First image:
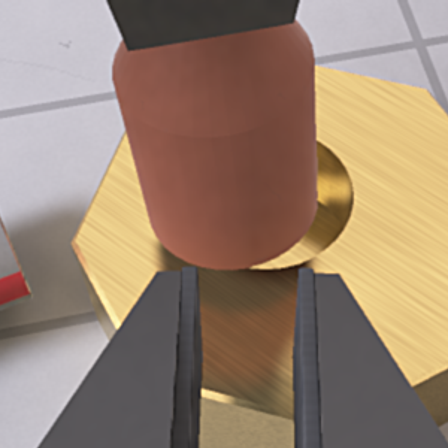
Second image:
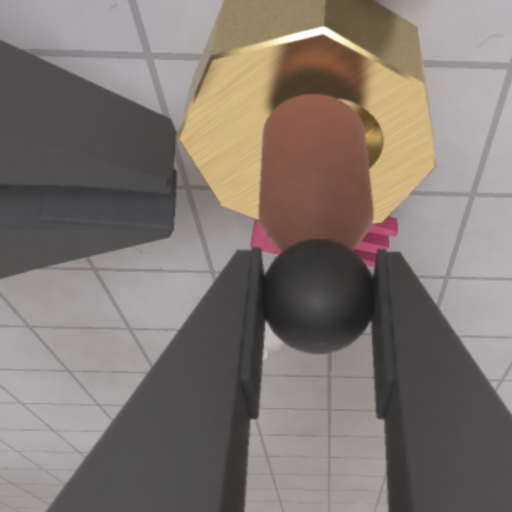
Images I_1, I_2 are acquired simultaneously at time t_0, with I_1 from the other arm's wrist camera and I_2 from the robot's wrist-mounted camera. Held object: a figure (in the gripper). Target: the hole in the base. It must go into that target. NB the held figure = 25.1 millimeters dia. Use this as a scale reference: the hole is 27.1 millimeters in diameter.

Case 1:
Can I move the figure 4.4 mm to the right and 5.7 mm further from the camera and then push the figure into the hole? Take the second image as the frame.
Not yet. Tilt the figure's tail end 3.4° to the left, pivoting on its leading end. Then make that move, and guide it straight in.
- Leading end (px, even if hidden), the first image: [232, 202]
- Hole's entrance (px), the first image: [266, 195]
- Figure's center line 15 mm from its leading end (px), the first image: [222, 129]
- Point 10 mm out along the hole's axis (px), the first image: [265, 152]
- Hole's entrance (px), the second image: [331, 143]
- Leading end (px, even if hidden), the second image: [314, 137]
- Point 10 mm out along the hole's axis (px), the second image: [330, 170]
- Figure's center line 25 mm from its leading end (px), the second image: [316, 212]
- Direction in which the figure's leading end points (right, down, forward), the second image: [-0.05, -0.82, 0.57]
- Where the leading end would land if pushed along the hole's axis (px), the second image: [315, 124]
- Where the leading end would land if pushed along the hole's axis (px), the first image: [234, 223]
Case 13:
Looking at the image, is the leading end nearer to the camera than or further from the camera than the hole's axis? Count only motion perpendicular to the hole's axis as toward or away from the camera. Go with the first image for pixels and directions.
Nearer
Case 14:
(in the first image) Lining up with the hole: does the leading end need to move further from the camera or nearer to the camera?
Further
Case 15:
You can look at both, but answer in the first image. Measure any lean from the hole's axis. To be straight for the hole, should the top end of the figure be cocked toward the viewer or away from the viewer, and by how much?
Toward the viewer, 3.1°
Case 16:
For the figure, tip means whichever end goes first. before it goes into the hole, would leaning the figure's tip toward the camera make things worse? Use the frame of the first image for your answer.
yes
